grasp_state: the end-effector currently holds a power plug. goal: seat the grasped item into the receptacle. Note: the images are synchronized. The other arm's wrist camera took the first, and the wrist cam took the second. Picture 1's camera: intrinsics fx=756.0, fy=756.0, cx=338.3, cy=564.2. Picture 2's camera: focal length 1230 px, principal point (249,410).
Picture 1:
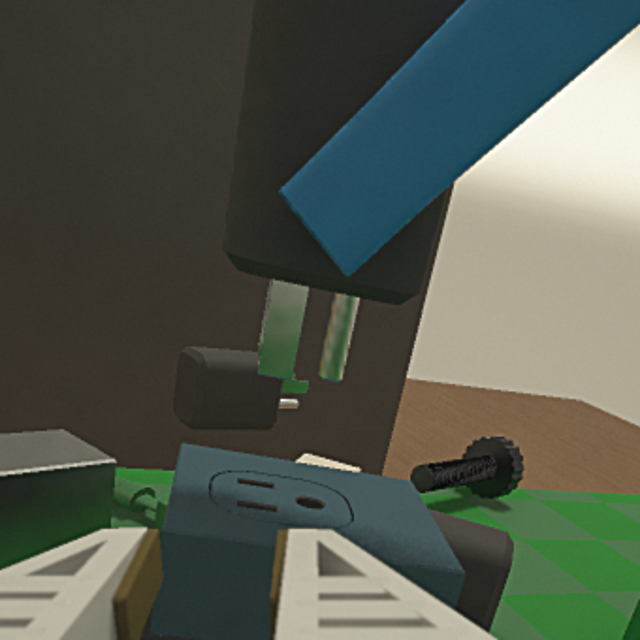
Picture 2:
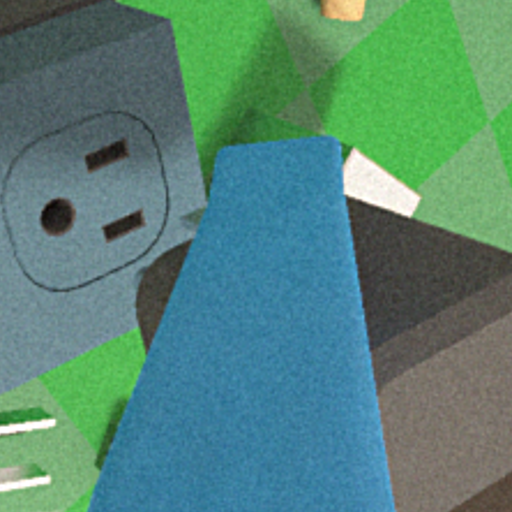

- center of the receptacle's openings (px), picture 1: (281,498)
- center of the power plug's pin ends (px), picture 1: (299,373)
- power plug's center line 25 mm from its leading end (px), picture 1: (326,235)
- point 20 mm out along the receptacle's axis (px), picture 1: (300,402)
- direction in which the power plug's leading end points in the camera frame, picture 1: [-0.21, 0.86, 0.47]
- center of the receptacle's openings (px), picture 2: (89,203)
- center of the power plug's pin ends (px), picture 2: (178,265)
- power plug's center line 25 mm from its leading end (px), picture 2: (274,313)
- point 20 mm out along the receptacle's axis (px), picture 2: (152,239)
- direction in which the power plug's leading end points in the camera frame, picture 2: [-0.57, -0.35, 0.75]
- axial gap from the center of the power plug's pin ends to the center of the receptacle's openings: 0.025 m
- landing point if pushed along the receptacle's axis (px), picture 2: (97,217)
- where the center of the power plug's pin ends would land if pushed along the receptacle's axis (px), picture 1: (277,492)
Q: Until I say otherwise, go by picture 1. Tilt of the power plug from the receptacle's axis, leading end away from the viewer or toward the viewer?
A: away
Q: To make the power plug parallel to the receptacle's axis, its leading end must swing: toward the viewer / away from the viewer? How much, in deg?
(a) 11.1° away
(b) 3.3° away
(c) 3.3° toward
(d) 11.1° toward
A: c
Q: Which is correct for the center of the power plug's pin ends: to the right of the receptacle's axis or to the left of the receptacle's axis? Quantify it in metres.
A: 0.001 m left
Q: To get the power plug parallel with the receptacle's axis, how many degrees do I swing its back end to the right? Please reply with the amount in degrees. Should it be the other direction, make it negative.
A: -0.2
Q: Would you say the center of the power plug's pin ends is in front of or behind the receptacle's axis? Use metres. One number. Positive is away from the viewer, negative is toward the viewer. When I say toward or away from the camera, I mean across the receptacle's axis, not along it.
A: 0.003
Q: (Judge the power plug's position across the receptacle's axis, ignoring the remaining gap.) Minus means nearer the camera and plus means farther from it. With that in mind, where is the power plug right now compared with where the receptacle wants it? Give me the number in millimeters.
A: +3 mm
